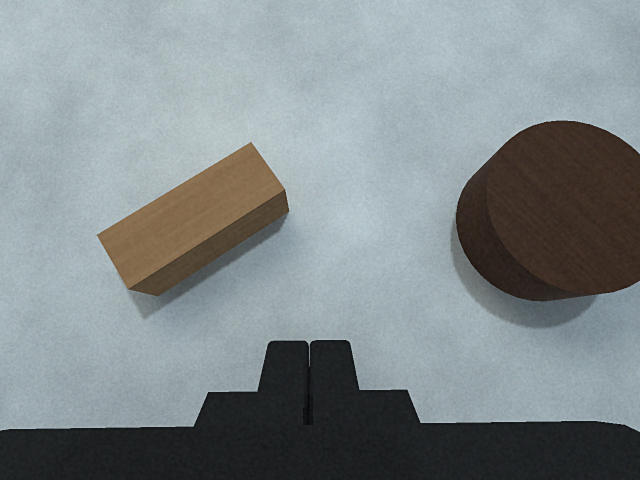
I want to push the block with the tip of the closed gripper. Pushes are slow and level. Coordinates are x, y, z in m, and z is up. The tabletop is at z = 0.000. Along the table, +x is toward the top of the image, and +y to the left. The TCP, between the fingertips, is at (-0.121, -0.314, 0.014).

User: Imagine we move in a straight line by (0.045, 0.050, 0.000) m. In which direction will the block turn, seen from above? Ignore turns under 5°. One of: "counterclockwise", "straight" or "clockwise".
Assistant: clockwise

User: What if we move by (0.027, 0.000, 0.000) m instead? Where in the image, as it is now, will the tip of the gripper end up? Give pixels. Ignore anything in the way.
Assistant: (309, 280)

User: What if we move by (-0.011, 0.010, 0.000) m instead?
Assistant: (277, 400)

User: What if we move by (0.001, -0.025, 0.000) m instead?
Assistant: (384, 361)

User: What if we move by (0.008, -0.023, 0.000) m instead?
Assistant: (379, 337)

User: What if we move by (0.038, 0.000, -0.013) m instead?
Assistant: (310, 257)
